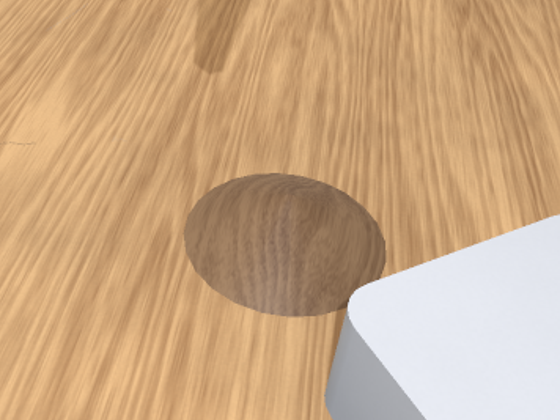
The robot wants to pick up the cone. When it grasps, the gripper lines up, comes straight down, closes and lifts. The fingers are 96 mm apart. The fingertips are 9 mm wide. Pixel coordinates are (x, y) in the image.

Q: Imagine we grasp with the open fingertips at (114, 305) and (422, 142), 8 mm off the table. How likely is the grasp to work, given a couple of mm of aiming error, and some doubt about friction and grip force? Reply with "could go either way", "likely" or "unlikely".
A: unlikely
